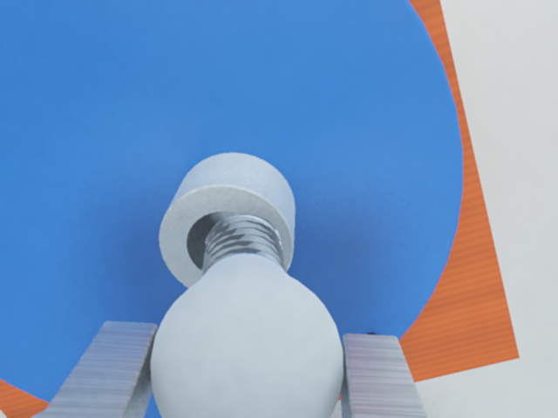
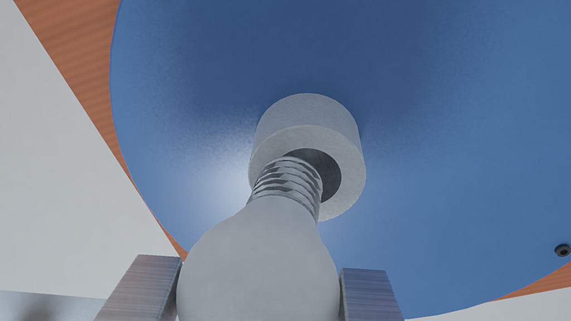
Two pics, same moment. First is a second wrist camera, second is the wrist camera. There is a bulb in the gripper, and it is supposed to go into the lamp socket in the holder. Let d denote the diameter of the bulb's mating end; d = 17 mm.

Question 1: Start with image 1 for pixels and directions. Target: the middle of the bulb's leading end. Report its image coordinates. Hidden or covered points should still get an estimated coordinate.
(243, 246)
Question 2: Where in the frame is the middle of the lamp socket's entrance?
(226, 246)
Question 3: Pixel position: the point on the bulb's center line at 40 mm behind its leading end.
(248, 382)
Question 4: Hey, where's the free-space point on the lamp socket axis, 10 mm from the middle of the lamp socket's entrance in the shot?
(219, 271)
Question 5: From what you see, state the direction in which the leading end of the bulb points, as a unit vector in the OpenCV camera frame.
[-0.08, -0.45, 0.89]
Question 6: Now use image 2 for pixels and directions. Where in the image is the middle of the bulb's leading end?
(290, 183)
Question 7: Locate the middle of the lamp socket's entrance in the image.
(306, 178)
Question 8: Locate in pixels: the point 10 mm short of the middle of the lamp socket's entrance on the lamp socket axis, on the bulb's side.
(306, 202)
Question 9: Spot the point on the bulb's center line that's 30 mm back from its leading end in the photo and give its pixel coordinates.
(265, 269)
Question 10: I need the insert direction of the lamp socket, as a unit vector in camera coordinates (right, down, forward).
[0.05, -0.53, 0.85]
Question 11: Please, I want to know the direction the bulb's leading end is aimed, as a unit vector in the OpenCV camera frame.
[0.17, -0.52, 0.84]
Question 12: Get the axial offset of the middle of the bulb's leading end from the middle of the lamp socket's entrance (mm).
1.1 mm
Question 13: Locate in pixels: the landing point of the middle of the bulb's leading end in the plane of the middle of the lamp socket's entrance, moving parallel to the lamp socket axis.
(290, 180)
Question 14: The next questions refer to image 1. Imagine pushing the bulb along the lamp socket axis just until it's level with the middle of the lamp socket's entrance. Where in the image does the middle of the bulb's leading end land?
(243, 243)
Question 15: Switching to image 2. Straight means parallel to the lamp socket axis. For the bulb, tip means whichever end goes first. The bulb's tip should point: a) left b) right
a
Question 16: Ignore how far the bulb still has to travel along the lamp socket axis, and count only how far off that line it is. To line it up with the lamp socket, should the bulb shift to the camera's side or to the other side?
the camera's side
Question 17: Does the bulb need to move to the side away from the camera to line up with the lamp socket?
No
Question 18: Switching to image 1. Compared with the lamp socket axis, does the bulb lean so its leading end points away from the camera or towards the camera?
away
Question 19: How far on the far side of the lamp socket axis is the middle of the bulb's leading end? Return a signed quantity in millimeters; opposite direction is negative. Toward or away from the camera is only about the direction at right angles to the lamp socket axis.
-1.8
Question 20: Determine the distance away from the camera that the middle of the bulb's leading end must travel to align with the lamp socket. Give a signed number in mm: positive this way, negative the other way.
1.8
